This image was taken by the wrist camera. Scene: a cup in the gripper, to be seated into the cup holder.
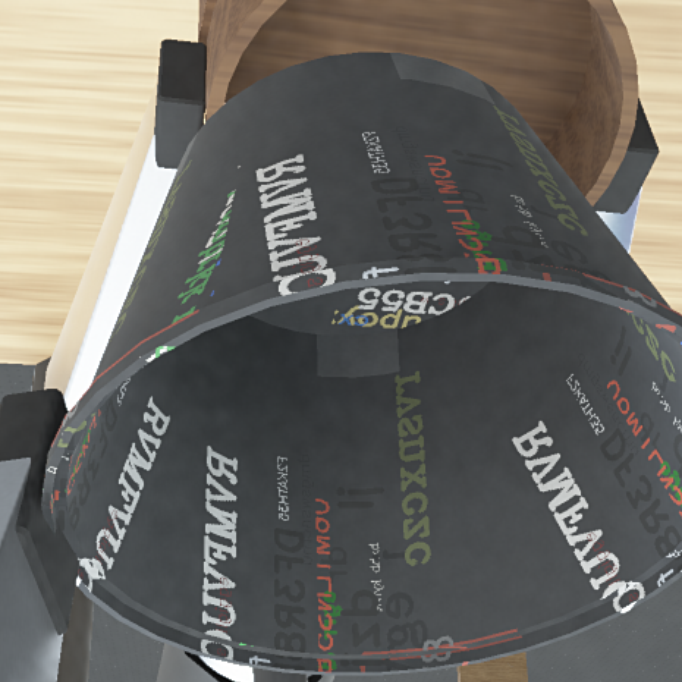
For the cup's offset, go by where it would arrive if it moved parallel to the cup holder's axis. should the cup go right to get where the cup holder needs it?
yes
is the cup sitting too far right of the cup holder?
no
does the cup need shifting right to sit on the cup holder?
yes
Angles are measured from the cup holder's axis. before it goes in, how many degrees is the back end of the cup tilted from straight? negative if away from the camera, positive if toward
-4°
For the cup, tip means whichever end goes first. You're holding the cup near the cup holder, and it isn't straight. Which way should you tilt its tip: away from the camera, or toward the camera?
away
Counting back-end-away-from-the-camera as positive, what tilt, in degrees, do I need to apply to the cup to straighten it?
-4 degrees
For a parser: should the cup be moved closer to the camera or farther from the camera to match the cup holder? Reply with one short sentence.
It should be moved farther from the camera.
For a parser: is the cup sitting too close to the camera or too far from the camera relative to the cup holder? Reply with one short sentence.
It is too close to the camera.
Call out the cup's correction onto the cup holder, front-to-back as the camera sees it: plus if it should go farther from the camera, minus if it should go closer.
+5.3 mm
